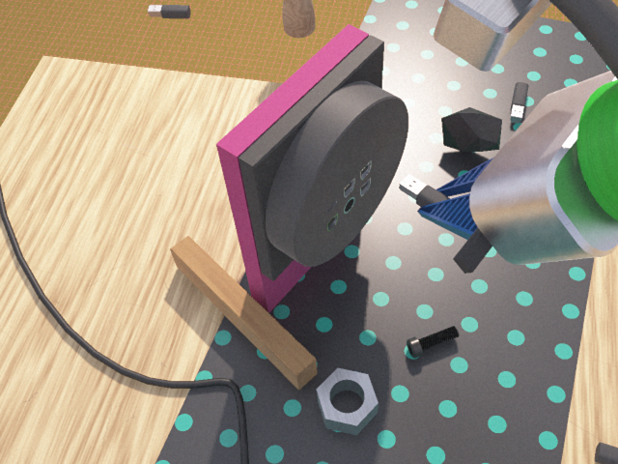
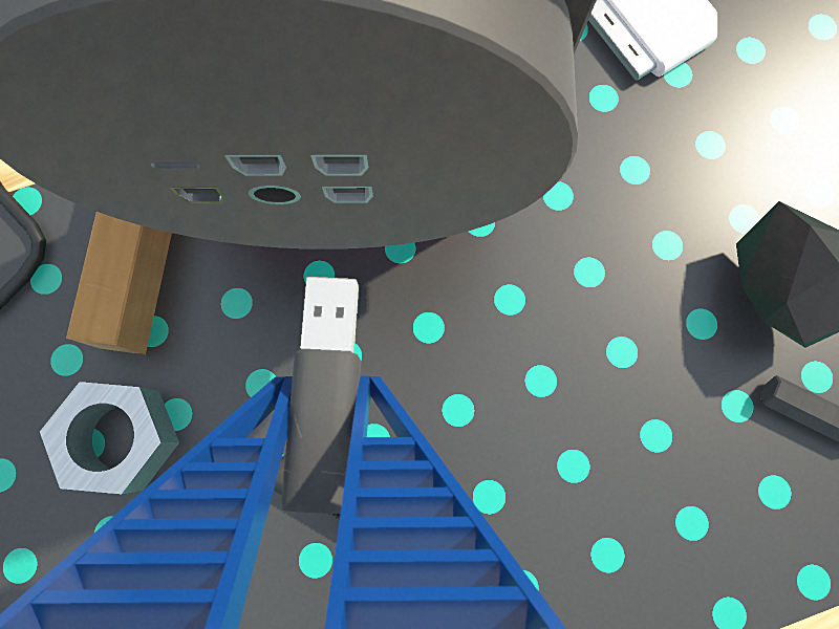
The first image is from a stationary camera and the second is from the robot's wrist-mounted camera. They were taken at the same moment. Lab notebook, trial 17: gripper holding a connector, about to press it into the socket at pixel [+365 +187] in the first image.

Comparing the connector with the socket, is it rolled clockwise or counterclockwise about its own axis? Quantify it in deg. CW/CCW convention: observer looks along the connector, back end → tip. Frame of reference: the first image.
0.7° counterclockwise

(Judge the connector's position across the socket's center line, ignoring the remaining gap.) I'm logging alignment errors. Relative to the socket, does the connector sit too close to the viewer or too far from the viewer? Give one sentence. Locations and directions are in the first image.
It sits too close to the viewer.

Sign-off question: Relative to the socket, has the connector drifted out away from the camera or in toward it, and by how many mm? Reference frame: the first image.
In toward the camera, 19.4 mm

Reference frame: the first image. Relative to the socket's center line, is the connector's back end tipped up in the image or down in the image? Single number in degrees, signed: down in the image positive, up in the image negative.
2.8

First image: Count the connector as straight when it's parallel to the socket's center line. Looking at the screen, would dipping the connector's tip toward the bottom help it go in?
Yes

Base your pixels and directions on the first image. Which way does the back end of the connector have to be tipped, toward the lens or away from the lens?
Away from the lens

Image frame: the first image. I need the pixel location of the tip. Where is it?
(403,182)

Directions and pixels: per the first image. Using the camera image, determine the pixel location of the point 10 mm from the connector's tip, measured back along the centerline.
(418,192)

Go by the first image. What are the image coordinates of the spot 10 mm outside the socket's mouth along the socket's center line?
(379,196)

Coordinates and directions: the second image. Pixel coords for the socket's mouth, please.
(348,194)

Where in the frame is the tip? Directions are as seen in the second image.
(334,282)

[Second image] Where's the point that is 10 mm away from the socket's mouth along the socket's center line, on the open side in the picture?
(348,241)

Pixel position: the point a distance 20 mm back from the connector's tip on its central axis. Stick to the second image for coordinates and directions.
(324,403)

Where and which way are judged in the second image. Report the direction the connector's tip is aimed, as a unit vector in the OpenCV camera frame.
[0.05, -0.98, 0.19]

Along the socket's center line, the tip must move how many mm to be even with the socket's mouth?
24.3 mm

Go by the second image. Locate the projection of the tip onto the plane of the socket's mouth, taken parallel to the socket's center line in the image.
(336,146)

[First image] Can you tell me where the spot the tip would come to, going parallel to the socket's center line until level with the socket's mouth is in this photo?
(366,161)
